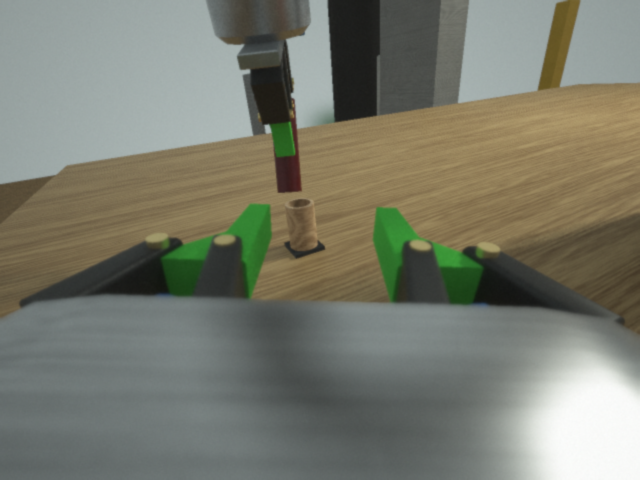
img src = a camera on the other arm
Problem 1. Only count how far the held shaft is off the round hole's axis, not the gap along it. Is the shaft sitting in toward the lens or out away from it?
in

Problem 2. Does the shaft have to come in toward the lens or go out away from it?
out

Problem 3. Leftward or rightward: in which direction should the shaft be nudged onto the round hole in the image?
Rightward

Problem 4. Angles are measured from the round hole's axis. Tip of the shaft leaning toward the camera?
Yes
